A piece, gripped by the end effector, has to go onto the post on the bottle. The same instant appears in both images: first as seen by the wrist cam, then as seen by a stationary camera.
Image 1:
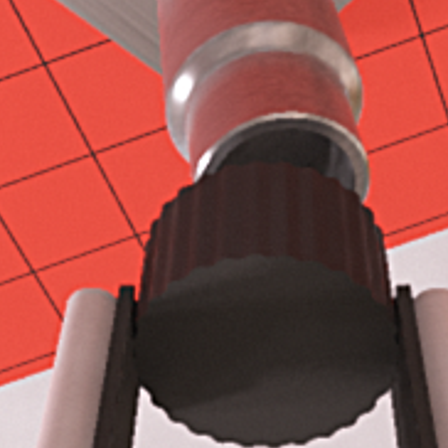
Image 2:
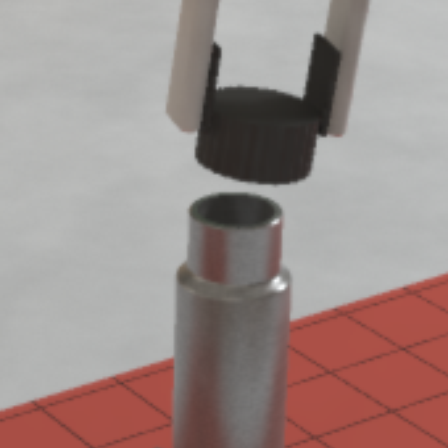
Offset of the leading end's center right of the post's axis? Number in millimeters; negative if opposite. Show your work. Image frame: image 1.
Leading end at (265, 257), post at (283, 188)
Gap along the axis ≈ 11.3 mm
Pushed straight on, it lands at (253, 190)
Its miss has a component of 29.5 px left
Scale that way ≈ 8.33 px/mm
Offset = 29.5 / 8.33 = 3.5 mm
So: -3.5
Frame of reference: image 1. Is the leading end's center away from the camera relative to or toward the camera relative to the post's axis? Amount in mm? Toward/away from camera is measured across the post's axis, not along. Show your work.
Image 1: leading end at (265, 257), post at (283, 188)
Image 2: leading end at (252, 162), post at (235, 209)
Let g be the gap along the axis, d the offset away from image 1's camera, and s the offset to the right in image 1
s ≈ -3.5 mm
In image 1 it looks 6.8 mm out along the axis: 0.65 g + 0.76 d + 0.02 s = 6.8
In image 2 it looks 10.8 mm out along the axis: 0.91 g + 0.36 d - 0.19 s = 10.8
Solving: g = 11.4 mm, d = -0.7 mm
So: toward, 0.7 mm
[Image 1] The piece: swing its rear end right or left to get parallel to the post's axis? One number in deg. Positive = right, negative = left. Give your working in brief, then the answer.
Leading end at (265, 257)
10 mm back along its center line: (265, 327)
If it were straight, that would be at (277, 327)
The difference has a component of 12.2 px left
At about 9.81 px/mm, that's 12.2 / 9.81 = 1.2 mm
Its rear end leans asin(1.2 / 10) = 7° that way, so its leading end points right
So: 7
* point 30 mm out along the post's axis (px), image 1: (327, 393)
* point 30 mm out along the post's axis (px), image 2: (239, 87)
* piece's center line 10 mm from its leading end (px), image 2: (259, 121)
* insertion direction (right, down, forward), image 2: [0.02, 0.91, 0.42]
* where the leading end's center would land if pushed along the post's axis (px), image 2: (250, 208)
